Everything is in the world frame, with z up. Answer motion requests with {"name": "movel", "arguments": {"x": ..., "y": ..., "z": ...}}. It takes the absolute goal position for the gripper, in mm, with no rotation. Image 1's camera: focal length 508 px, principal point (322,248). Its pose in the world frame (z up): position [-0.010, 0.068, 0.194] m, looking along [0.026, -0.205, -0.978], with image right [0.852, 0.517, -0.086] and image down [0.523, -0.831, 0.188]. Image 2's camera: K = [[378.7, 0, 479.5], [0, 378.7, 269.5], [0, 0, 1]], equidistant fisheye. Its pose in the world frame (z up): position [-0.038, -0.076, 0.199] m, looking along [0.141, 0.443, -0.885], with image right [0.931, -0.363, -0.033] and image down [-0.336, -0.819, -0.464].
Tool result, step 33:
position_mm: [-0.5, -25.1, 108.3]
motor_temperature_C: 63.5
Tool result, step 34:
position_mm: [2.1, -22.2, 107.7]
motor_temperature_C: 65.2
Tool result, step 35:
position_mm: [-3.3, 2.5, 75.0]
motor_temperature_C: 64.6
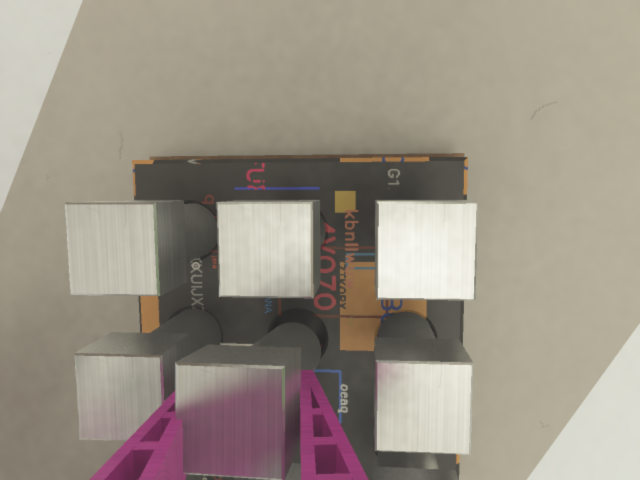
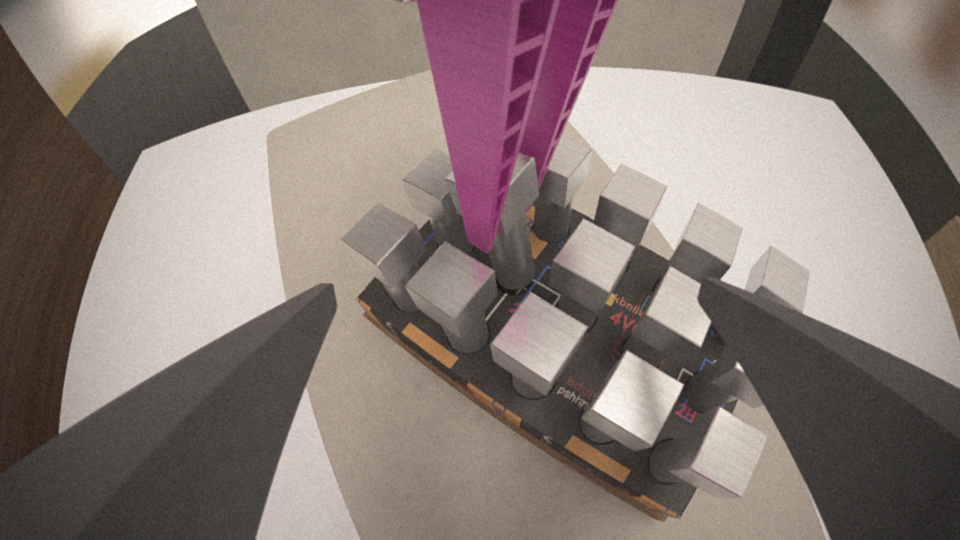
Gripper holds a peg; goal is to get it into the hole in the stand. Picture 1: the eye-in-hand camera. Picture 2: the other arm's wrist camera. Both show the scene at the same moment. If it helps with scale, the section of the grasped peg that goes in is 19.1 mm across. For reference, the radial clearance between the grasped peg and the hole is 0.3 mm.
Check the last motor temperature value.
64.6 C
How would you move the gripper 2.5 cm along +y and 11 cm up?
{"name": "movel", "arguments": {"x": -3.3, "y": 27.5, "z": 185.0}}
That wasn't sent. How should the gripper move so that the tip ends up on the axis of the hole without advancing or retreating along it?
{"name": "movel", "arguments": {"x": -3.9, "y": 4.7, "z": 74.8}}
